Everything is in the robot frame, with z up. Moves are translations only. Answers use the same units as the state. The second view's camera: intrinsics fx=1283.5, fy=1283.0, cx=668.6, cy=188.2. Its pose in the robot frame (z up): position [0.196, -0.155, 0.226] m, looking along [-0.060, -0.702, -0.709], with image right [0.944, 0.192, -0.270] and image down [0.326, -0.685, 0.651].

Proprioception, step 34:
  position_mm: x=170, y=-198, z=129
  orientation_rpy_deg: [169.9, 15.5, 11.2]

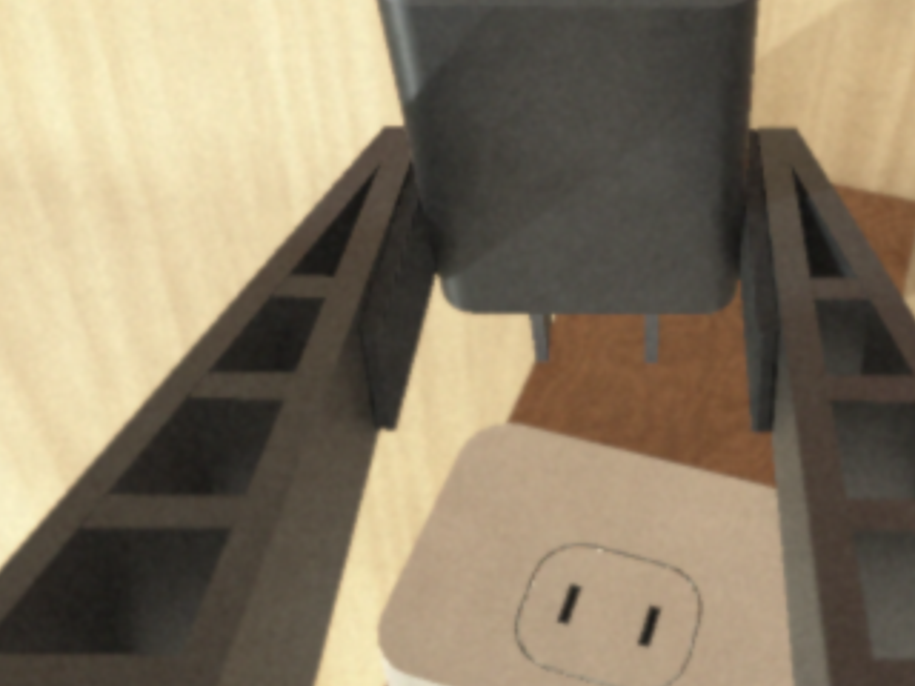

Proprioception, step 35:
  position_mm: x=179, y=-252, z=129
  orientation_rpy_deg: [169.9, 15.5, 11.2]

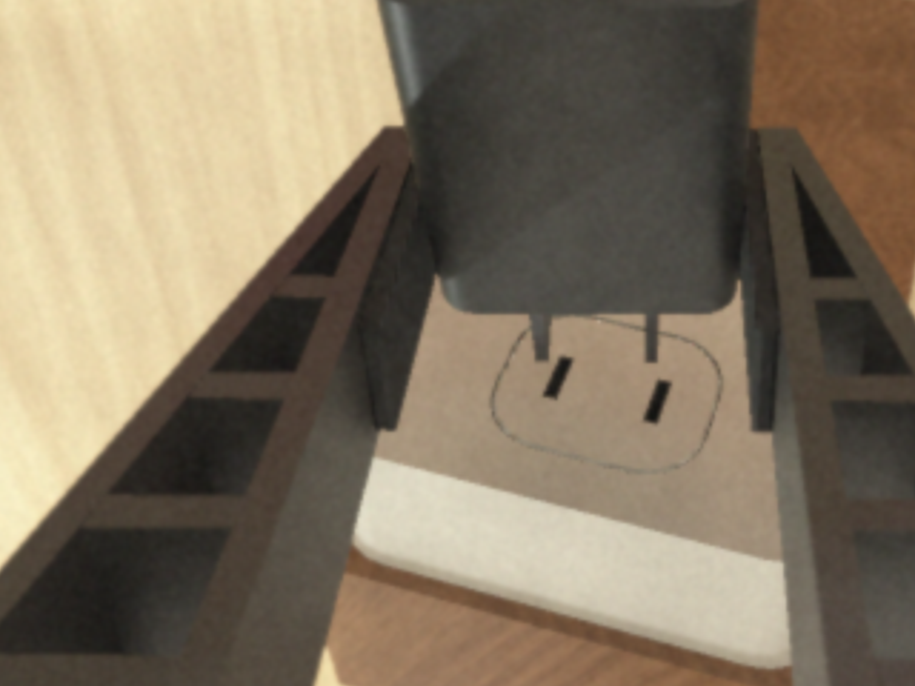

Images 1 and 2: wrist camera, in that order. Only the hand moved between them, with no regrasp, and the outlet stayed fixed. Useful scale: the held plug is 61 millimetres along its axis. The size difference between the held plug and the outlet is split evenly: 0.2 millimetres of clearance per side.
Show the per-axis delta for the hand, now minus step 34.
x=9, y=-54, z=0
